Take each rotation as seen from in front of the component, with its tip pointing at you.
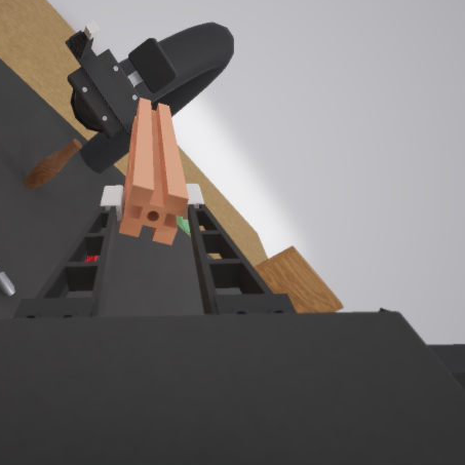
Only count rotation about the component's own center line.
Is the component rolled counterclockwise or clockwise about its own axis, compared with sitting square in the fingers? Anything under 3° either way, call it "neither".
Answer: Counterclockwise
